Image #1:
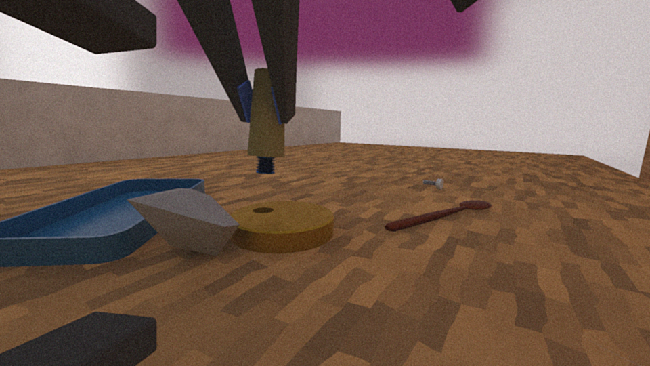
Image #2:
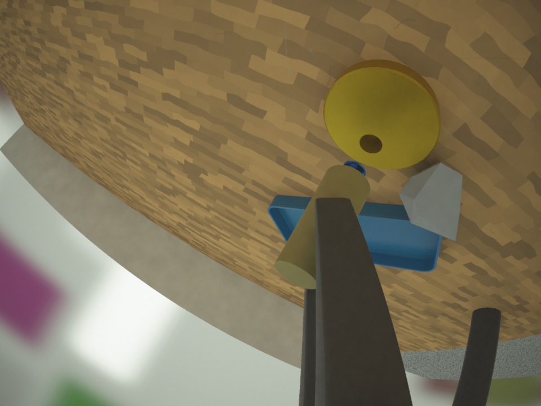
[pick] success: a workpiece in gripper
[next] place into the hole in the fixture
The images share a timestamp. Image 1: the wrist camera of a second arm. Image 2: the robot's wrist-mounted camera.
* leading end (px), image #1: (265, 173)
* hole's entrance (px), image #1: (263, 210)
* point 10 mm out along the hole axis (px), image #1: (263, 198)
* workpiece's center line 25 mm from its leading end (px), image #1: (266, 142)
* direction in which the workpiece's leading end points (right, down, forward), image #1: [-0.07, 0.99, 0.11]
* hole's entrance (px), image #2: (370, 144)
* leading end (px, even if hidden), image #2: (354, 170)
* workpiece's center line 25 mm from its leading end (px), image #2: (340, 197)
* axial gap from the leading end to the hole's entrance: 30.0 mm
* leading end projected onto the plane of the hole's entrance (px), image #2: (364, 141)
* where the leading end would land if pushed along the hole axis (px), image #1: (266, 208)
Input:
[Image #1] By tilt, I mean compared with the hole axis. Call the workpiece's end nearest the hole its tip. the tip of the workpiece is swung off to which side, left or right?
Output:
left
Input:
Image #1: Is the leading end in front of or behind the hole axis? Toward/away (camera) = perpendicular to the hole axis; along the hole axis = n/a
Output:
behind
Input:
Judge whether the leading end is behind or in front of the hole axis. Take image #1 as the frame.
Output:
behind
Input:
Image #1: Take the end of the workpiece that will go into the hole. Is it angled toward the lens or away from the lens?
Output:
Toward the lens
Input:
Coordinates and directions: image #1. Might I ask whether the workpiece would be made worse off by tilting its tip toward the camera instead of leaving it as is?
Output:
Yes
